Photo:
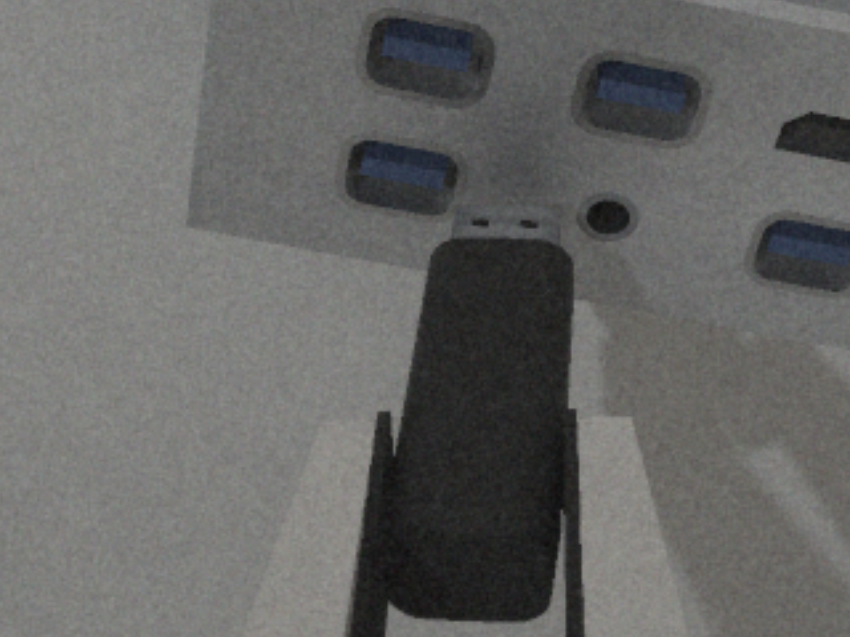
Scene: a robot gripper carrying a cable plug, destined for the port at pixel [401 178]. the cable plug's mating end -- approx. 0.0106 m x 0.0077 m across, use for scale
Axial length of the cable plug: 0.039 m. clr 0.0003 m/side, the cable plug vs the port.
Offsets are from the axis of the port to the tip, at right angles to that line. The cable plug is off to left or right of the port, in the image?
Right
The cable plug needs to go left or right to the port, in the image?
Left
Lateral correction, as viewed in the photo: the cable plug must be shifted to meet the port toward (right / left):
Left
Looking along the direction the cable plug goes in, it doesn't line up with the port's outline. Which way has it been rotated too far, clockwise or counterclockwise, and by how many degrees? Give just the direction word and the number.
counterclockwise 12
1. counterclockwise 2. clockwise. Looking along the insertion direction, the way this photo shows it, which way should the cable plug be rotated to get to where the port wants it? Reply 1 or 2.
2
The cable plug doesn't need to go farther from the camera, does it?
No, it doesn't.
